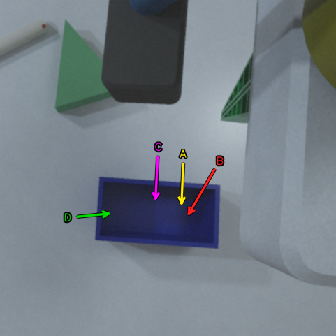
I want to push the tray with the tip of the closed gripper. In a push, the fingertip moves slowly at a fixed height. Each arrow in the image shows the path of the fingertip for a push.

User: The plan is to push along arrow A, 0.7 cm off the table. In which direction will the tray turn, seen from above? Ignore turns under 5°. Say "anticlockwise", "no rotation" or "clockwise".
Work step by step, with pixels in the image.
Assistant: The push goes from (183, 163) to (181, 203).
In the image, it goes mostly down.
The center of mass is at (153, 210).
The push's line passes right of the center of mass.
Pushing down, right of the center of mass, turns it clockwise.
Answer: clockwise
